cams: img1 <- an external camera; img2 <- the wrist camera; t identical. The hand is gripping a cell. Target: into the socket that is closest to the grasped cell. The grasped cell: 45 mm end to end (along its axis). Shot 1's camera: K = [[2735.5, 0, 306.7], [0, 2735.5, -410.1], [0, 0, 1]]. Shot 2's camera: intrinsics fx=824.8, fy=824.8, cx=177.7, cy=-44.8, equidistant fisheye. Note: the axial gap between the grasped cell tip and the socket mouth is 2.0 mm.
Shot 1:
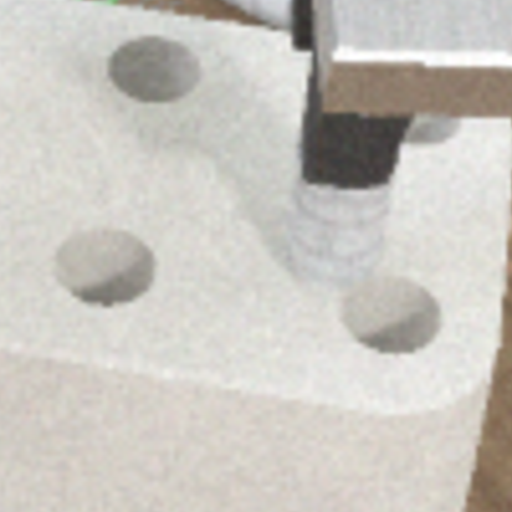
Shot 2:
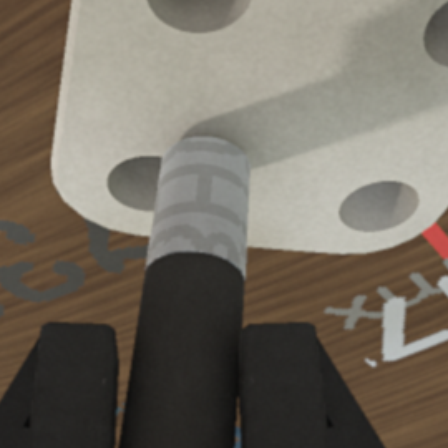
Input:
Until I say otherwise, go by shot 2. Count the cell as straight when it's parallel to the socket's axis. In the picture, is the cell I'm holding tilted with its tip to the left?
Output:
No

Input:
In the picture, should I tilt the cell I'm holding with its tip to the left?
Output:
Yes

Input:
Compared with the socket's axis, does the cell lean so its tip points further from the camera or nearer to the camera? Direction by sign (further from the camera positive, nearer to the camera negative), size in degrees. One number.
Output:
0.4

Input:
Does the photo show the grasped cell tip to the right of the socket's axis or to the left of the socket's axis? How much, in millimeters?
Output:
6.7 mm right

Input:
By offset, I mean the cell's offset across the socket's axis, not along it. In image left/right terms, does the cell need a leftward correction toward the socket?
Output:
Yes

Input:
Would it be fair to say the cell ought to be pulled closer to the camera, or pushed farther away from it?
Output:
pushed
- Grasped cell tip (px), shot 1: [331, 250]
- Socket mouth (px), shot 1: [391, 313]
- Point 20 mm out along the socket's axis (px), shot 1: [414, 178]
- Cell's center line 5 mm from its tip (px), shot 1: [336, 220]
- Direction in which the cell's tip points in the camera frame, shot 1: [-0.10, 0.77, 0.63]
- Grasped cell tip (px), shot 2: [206, 164]
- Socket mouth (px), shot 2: [150, 184]
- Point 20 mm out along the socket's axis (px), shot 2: [146, 321]
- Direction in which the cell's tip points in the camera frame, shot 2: [0.10, -0.55, 0.83]
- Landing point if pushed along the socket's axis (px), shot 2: [205, 152]
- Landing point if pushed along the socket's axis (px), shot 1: [329, 263]

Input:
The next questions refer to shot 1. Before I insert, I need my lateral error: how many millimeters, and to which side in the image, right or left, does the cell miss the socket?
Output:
7.3 mm, left

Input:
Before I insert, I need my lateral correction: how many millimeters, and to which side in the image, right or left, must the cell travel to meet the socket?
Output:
7.3 mm, right

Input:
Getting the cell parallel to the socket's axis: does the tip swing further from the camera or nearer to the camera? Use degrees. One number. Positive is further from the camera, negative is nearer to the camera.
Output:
-5.4

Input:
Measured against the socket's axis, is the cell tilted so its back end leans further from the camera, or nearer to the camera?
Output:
Nearer
